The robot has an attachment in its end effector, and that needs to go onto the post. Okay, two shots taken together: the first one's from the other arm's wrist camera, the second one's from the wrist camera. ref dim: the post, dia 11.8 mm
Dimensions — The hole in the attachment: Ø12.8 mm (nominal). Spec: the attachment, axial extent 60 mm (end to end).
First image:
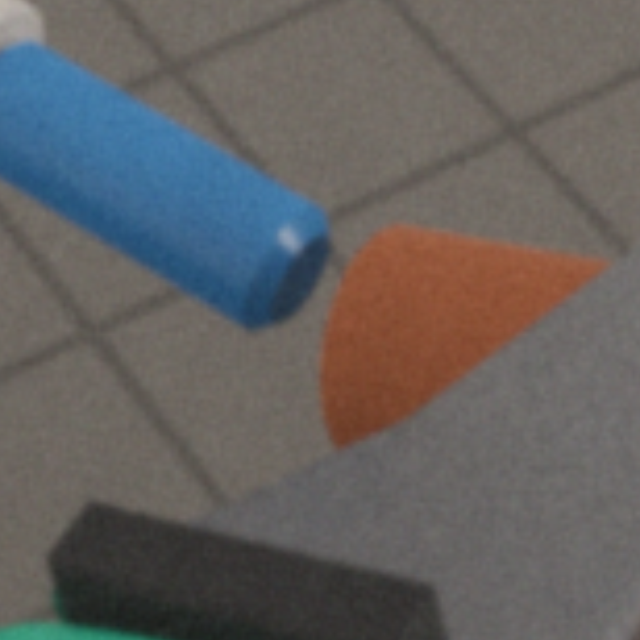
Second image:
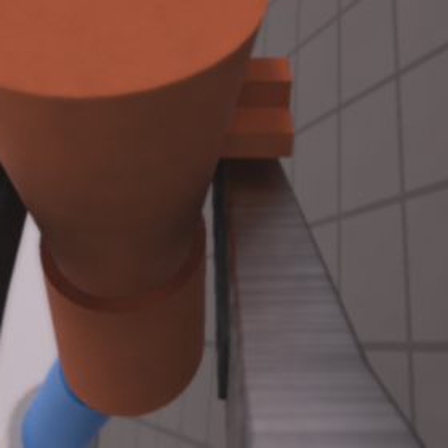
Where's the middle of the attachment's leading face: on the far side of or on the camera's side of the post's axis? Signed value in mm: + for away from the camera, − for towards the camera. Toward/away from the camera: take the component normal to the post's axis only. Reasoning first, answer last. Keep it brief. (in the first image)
The first image: leading end at [380, 344], post at [300, 279]
The second image: leading end at [132, 338], post at [101, 359]
Let g be the gap along the axis, d the offset away from the first image's camera, and s the offset downward in the first image
s ≈ 1.3 mm
In the first image it looks 8.4 mm out along the axis: 0.94 g + 0.34 d = 8.4
In the second image it looks 4.3 mm out along the axis: 0.4 g + 0.83 d - 0.39 s = 4.3
Solving: g = 8.3 mm, d = 1.8 mm
Answer: 1.8
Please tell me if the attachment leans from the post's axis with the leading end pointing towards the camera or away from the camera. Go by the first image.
Away
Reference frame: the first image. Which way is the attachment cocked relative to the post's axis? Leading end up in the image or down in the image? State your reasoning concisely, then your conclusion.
Leading end at [380, 344]
10 mm back along its center line: [487, 366]
If it were straight, that would be at [481, 405]
The difference has a component of 36.6 px up in the image
At about 12.36 px/mm, that's 36.6 / 12.36 = 3.0 mm
Its tail end leans asin(3.0 / 10) = 17° that way, so its leading end points down in the image
Answer: Down
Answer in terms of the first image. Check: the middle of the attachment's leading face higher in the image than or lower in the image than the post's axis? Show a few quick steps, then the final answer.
Leading end at [380, 344], post at [300, 279]
Gap along the axis ≈ 8.2 mm
Pushed straight on, it lands at [299, 296]
Its miss has a component of 15.4 px down in the image
Scale that way ≈ 12.03 px/mm
Offset = 15.4 / 12.03 = 1.3 mm
Answer: Lower
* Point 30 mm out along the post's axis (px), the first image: [607, 462]
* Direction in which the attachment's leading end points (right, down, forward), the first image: [-0.84, -0.13, 0.53]
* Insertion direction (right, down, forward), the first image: [-0.80, -0.46, 0.39]
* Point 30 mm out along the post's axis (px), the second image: [164, 264]
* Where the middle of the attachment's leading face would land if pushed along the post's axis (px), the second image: [116, 361]
